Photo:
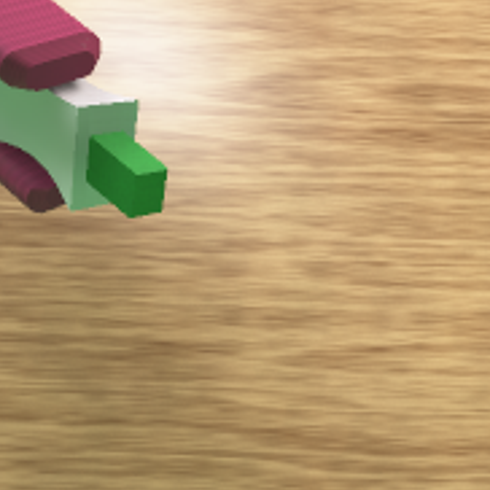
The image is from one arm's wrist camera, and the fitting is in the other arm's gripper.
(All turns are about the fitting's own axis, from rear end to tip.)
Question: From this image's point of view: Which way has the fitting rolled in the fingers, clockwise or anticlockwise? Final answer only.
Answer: Clockwise
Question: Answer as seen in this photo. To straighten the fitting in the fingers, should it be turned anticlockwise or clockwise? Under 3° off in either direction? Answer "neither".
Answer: Anticlockwise
